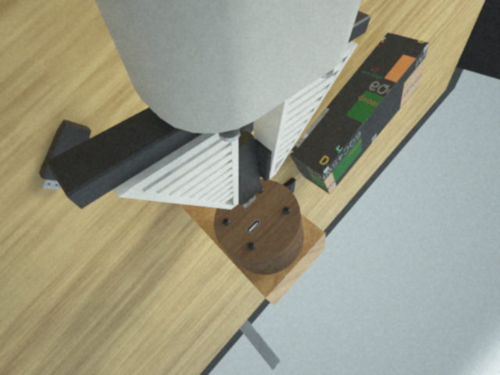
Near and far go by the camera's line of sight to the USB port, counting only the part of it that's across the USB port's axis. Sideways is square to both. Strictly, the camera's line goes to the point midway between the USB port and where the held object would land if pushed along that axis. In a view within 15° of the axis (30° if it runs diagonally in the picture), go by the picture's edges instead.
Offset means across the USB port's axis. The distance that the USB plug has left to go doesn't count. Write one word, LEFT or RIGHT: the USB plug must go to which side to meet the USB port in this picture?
LEFT

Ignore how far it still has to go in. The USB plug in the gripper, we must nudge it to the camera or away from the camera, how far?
To the camera, 2.6 mm.

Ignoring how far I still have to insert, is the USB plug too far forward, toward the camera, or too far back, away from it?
It's too far back.

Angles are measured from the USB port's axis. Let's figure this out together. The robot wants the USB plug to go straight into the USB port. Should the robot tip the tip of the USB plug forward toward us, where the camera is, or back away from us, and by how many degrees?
Back away from us, 3.9 degrees.

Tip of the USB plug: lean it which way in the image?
Right
